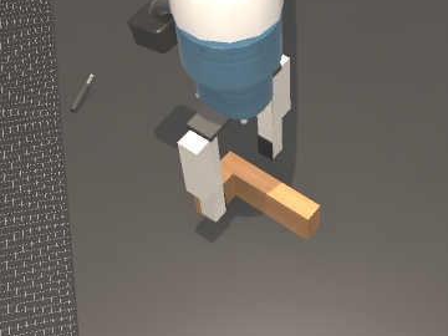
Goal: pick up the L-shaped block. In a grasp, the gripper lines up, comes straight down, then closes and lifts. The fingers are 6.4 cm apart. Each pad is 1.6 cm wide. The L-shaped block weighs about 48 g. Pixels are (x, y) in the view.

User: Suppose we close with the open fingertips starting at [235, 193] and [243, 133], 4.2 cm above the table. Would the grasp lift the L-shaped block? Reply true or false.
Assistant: false
